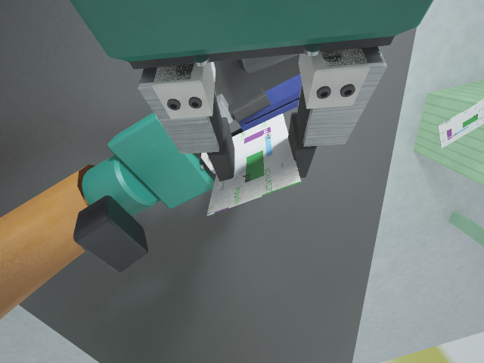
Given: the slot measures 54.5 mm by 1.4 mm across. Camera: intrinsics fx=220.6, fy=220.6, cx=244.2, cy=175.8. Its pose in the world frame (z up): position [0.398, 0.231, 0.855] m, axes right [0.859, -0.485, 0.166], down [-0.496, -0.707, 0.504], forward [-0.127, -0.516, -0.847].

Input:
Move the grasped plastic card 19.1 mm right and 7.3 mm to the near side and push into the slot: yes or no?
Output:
Yes. It's already straight, so go ahead.

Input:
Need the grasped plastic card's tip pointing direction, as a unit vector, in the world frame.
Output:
[0.23, 0.00, -0.97]

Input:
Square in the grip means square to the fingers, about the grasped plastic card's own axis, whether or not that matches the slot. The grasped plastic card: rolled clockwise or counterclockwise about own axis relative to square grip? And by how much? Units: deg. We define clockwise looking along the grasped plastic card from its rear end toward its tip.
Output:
22.9° counterclockwise

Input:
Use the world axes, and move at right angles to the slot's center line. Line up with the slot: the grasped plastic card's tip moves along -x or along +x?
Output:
+x

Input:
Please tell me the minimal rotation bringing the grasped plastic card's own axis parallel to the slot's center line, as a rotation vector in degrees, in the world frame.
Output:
[0, 0, 0]

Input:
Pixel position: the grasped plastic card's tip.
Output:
(252, 128)

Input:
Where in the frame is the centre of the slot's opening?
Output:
(273, 110)

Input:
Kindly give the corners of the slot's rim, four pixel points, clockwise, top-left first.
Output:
(246, 123), (303, 95), (304, 97), (246, 124)

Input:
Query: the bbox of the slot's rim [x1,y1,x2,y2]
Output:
[246, 95, 304, 124]

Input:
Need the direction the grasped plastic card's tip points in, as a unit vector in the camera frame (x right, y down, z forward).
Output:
[0.04, -0.61, 0.80]

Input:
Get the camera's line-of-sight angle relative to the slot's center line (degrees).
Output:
21.3

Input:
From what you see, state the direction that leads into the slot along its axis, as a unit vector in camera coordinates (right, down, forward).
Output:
[0.04, -0.61, 0.80]

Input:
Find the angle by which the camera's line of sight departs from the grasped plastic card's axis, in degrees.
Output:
24.9

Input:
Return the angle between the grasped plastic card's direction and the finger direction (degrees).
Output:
63.7

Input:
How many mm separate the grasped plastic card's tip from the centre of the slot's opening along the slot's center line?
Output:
14.3 mm

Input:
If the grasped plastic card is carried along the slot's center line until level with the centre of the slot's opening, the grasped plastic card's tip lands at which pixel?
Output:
(252, 121)

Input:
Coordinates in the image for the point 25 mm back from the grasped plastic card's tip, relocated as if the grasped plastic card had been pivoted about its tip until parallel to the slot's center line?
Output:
(251, 142)
